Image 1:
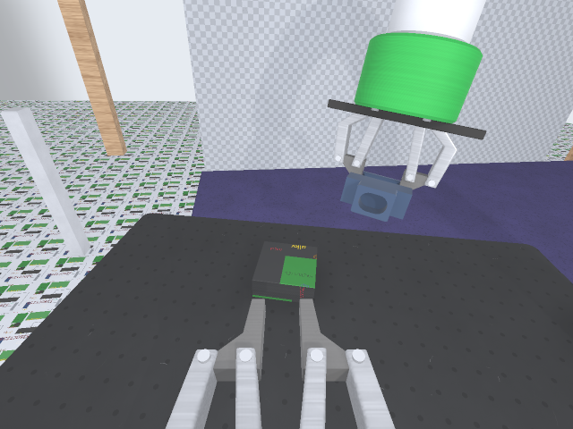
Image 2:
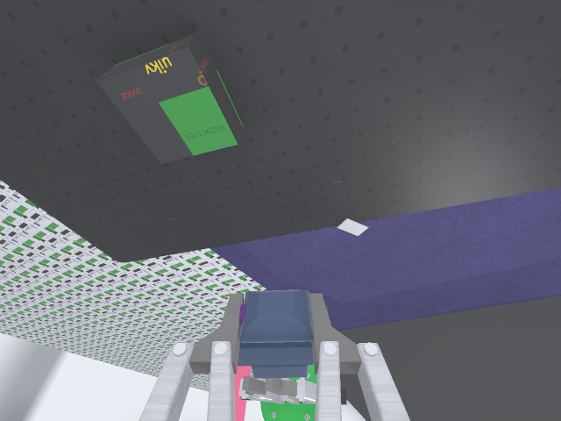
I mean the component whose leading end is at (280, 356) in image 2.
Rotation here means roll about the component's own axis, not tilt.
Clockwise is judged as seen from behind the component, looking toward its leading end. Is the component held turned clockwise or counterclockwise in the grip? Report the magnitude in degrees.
0°

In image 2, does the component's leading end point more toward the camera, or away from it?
Away
